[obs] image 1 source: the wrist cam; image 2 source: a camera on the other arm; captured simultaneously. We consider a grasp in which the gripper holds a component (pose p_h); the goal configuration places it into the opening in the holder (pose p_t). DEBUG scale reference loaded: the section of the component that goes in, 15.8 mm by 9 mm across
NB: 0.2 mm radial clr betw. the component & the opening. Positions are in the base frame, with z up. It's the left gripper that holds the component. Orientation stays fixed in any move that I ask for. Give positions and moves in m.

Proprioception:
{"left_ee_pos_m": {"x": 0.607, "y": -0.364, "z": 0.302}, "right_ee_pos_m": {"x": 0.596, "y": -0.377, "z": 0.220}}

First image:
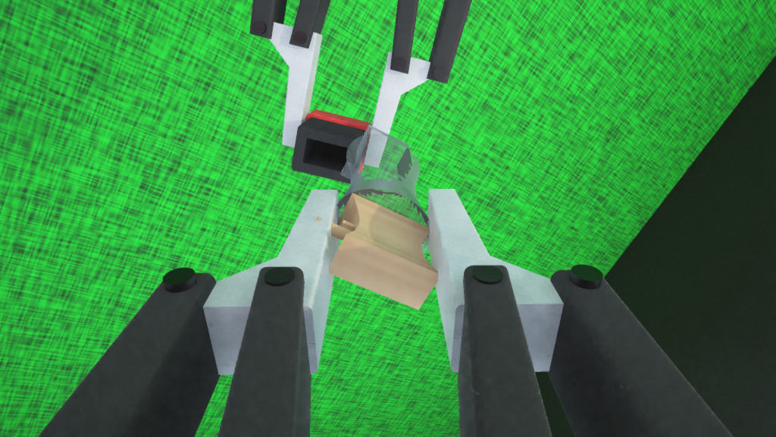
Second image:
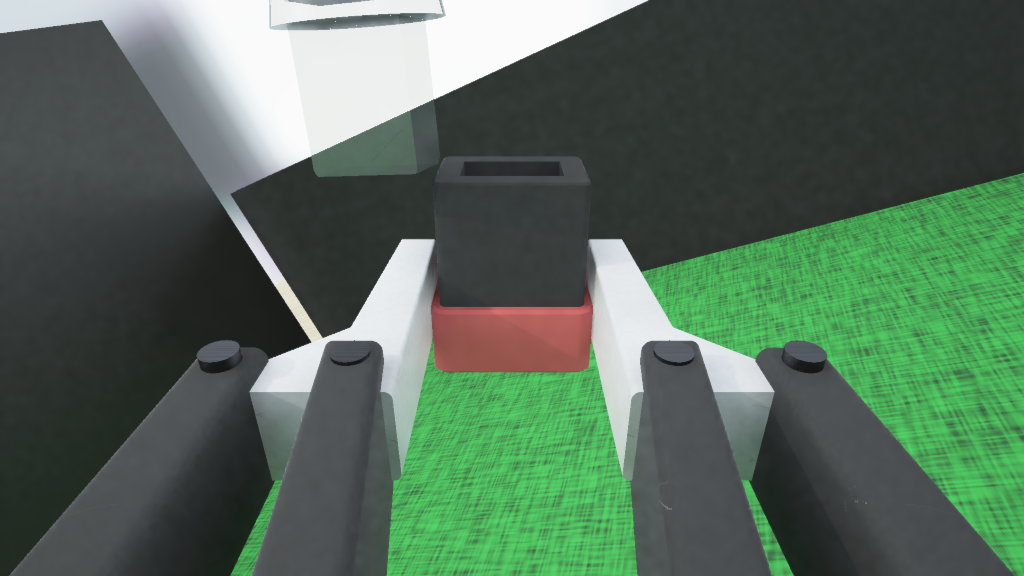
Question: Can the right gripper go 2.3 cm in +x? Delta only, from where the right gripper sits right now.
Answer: {"x": 0.023, "y": 0.000, "z": 0.000}
